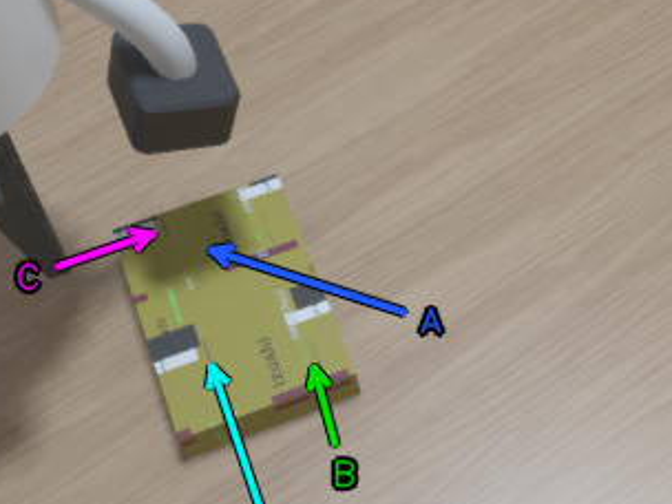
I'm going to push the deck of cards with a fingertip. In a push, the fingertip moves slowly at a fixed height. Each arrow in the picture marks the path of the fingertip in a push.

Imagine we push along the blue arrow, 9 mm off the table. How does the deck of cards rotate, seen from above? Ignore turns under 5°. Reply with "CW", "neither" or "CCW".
CCW
